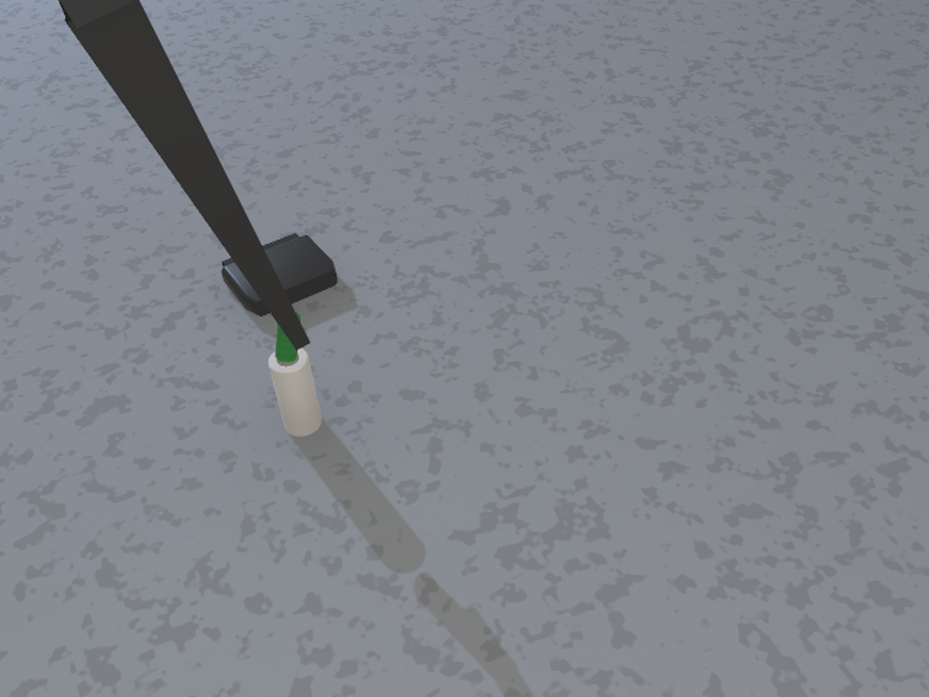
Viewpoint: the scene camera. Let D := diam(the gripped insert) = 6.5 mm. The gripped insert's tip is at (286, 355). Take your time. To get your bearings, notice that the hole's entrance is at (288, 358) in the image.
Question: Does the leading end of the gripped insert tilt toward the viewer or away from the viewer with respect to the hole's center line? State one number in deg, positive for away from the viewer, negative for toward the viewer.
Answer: -2
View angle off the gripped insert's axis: 52°
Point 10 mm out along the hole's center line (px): (282, 333)
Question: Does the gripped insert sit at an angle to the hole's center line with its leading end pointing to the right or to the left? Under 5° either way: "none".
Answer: Left
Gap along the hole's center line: 3.7 mm
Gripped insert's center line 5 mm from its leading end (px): (287, 342)
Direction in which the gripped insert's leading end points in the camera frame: [-0.18, 0.78, 0.60]
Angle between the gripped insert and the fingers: 27°
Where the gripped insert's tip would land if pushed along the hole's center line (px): (288, 364)
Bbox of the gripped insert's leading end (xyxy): [275, 349, 297, 362]
